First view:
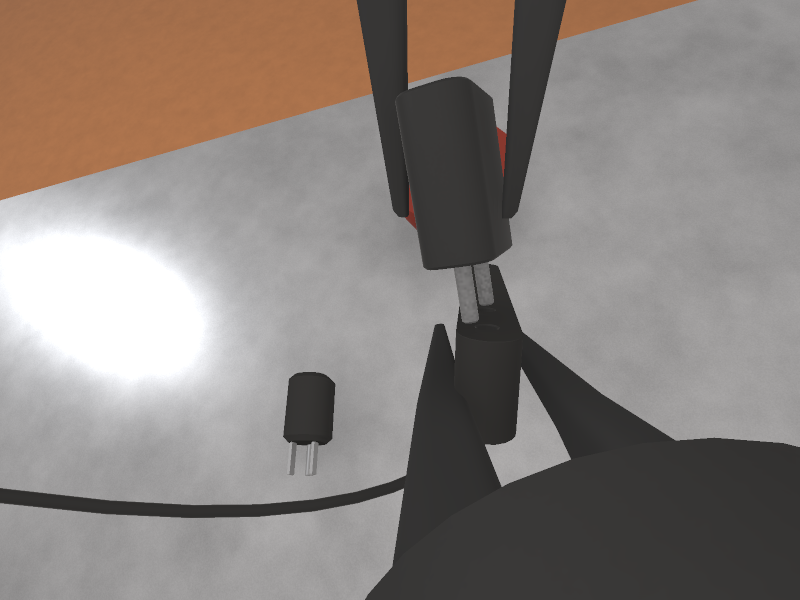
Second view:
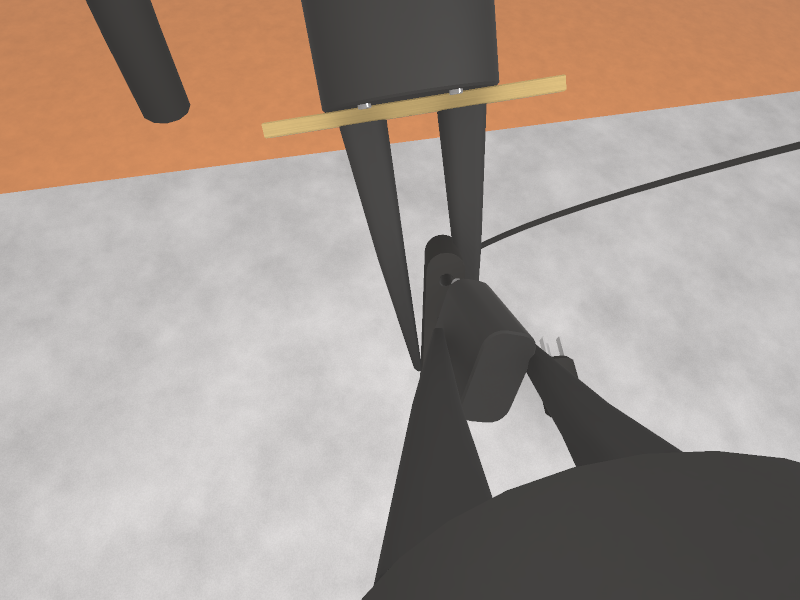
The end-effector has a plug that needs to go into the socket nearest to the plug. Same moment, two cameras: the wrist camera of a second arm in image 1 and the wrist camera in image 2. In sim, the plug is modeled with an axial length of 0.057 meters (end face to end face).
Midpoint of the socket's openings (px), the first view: (486, 317)
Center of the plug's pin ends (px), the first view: (479, 312)
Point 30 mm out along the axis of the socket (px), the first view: (492, 206)
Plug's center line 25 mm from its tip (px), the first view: (465, 222)
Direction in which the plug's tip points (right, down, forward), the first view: [0.18, 0.97, 0.17]
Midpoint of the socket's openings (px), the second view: (445, 300)
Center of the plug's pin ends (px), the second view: (449, 302)
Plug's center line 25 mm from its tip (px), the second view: (467, 330)
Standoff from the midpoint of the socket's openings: 1.3 mm
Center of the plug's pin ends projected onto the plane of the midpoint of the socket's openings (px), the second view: (449, 301)
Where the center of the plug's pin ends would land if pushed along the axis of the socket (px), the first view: (479, 317)

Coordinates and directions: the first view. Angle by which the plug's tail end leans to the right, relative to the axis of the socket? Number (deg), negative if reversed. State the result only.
-11

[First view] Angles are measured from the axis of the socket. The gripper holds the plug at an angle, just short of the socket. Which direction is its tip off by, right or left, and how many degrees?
Right, 11 degrees

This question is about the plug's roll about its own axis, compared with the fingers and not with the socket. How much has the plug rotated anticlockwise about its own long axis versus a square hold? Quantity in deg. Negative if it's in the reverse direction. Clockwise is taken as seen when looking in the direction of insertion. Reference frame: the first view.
-14

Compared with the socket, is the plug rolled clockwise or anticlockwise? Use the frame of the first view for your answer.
Clockwise

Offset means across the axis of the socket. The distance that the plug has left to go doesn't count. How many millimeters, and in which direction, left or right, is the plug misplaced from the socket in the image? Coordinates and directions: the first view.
1.9 mm, left

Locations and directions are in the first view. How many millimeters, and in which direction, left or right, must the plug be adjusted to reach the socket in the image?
1.9 mm, right

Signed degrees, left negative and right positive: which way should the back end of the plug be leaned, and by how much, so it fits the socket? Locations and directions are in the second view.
-11°

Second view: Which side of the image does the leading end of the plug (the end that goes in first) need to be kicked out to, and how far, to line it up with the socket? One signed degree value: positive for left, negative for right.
-11°
